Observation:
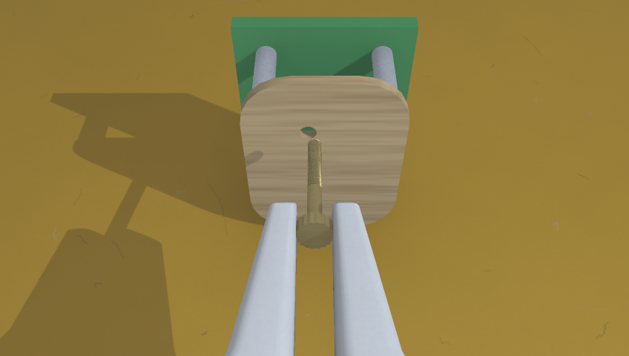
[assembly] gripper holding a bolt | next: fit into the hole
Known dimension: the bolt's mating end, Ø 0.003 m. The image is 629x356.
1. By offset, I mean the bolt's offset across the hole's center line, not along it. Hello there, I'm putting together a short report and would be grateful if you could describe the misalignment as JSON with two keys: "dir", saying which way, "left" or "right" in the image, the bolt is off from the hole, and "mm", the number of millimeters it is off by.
{"dir": "right", "mm": 1}
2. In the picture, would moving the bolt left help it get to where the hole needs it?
Yes
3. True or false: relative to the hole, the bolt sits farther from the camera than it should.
False
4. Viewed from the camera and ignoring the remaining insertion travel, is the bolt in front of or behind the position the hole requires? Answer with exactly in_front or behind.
in_front
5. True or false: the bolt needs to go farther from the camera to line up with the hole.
True
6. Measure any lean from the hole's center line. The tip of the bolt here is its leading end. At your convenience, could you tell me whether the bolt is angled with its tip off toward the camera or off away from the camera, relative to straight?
Away
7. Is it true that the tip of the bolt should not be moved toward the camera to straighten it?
No
